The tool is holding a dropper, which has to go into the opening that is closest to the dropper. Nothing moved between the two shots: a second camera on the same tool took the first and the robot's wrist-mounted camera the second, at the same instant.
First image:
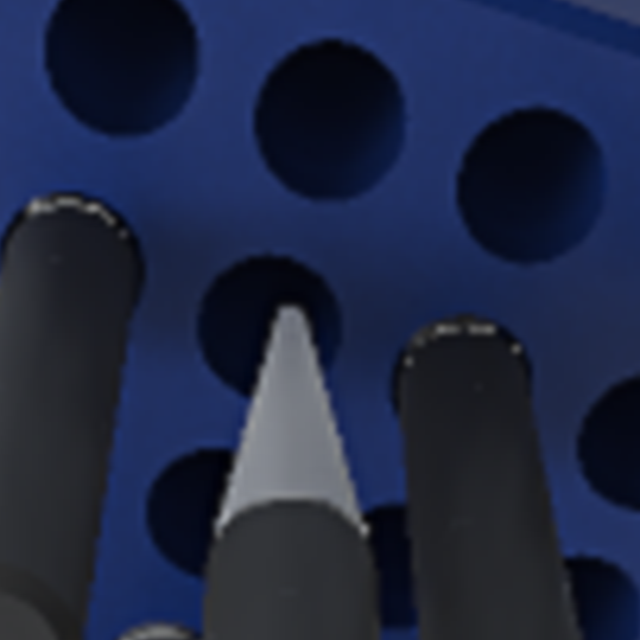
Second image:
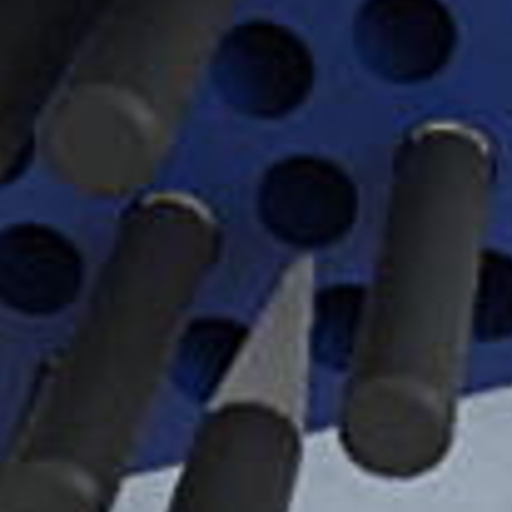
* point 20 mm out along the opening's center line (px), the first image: [267, 449]
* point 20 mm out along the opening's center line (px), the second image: [279, 289]
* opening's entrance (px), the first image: [269, 328]
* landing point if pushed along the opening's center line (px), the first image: [290, 282]
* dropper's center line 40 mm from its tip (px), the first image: [290, 605]
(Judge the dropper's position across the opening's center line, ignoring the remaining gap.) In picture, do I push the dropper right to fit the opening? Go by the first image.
No
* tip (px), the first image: [290, 319]
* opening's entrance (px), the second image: [306, 202]
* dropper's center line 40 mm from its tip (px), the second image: [241, 468]
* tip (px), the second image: [303, 263]
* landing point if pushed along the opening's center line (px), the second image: [312, 234]
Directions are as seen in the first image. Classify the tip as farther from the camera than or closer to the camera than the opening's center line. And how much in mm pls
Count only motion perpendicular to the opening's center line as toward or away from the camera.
closer, 3 mm
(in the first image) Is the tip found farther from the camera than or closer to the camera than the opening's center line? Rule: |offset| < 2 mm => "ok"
closer
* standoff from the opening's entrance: 7 mm
